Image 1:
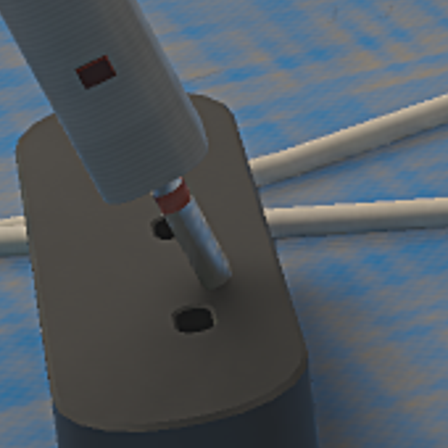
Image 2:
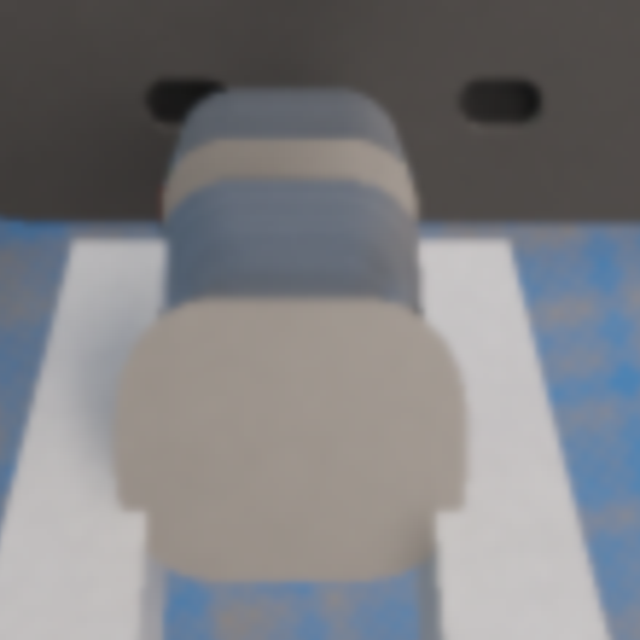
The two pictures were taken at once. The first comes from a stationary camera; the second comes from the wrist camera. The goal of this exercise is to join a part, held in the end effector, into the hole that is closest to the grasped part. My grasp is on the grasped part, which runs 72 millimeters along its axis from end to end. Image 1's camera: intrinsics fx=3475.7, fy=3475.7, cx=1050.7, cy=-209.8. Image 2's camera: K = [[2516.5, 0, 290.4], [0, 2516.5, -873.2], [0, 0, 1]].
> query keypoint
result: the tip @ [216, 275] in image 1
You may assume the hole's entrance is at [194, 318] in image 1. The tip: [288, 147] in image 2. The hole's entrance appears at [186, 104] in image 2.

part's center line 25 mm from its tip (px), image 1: [82, 31]
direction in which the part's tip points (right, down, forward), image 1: [0.35, 0.86, 0.38]
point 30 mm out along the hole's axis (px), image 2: [161, 377]
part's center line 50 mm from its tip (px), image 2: [290, 309]
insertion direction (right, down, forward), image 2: [0.00, -0.08, 1.00]
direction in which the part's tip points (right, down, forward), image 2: [0.00, 0.25, 0.97]
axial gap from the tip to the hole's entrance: 1 mm
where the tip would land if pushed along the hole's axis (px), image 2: [288, 143]
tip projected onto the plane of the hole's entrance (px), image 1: [217, 281]
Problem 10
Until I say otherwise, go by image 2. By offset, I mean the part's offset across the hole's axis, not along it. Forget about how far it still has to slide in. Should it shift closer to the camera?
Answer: Yes
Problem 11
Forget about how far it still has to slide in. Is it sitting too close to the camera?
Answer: No
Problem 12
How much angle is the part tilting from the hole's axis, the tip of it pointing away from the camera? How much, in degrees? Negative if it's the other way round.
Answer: 19
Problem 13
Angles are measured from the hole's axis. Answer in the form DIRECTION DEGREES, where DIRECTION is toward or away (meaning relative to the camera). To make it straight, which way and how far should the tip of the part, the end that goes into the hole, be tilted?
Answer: toward 19
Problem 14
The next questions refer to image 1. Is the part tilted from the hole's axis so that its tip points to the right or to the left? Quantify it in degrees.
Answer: right, 19°
